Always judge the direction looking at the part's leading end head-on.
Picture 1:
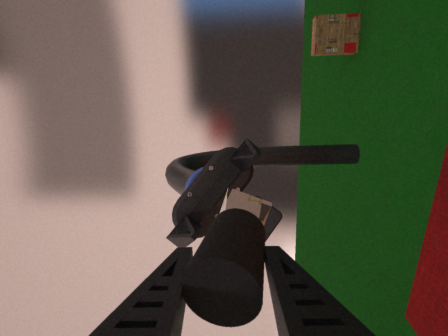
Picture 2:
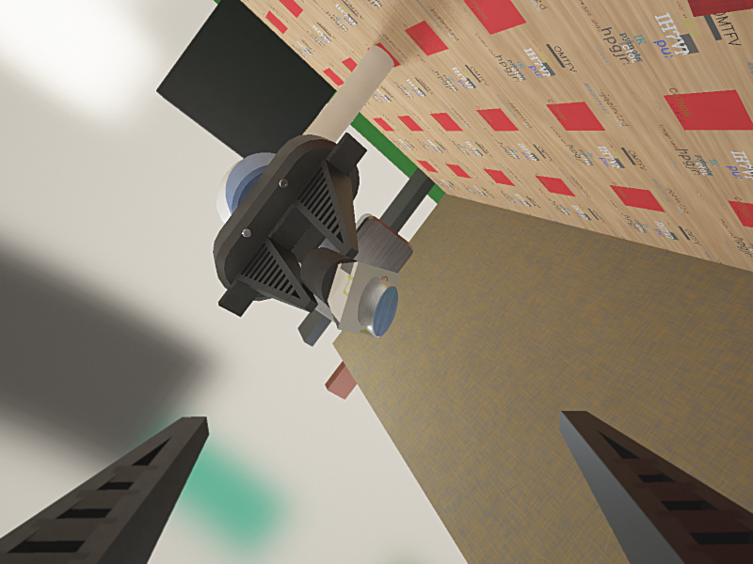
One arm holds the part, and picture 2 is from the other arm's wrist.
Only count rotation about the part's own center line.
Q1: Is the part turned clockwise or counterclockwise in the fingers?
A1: Counterclockwise
